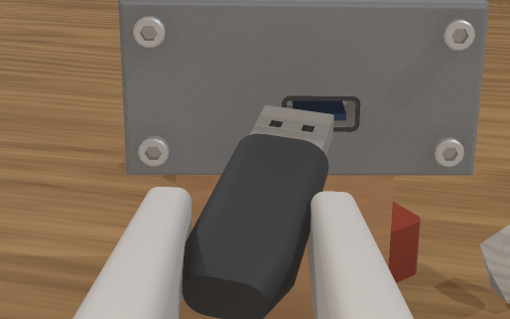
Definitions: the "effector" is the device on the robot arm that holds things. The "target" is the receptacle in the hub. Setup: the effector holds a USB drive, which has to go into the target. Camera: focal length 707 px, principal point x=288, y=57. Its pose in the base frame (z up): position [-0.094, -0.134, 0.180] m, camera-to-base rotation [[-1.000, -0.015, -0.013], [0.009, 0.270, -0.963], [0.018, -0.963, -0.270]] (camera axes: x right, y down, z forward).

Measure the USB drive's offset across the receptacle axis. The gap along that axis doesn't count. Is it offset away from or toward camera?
Toward
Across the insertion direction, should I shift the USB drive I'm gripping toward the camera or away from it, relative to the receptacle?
I should shift it away from the camera.
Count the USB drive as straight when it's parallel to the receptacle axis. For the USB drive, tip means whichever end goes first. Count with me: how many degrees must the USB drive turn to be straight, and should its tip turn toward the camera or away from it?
8 degrees, away from the camera.
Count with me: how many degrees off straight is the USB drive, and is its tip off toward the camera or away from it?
8 degrees, toward the camera.
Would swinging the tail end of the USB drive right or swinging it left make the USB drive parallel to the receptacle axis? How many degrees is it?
16° right
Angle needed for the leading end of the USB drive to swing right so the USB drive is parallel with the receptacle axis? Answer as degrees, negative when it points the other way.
-16
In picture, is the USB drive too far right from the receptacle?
No
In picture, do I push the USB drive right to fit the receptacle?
Yes
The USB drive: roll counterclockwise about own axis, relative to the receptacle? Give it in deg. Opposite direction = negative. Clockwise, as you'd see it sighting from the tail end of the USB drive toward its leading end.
-2
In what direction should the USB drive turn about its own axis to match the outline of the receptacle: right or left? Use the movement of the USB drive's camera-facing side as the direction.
left
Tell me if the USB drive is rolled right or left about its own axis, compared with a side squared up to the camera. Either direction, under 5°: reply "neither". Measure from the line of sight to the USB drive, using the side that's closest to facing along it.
left
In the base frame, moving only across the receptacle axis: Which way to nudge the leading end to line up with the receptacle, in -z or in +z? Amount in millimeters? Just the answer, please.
2 mm -z
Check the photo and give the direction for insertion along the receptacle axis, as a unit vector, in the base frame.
[0.03, -1.00, 0.00]
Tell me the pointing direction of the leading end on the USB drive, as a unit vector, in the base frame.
[-0.23, -0.96, 0.18]
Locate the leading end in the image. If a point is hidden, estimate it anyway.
x=298, y=120
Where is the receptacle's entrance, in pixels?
x=320, y=114
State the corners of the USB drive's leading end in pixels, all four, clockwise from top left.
x=264, y=104, x=334, y=113, x=332, y=136, x=264, y=126
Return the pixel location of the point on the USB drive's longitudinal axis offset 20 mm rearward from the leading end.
x=269, y=190
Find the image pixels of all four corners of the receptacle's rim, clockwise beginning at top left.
x=286, y=100, x=355, y=101, x=354, y=127, x=286, y=127
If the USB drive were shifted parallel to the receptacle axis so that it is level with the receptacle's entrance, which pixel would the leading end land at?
x=296, y=102
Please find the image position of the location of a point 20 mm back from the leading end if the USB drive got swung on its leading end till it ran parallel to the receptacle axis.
x=305, y=170
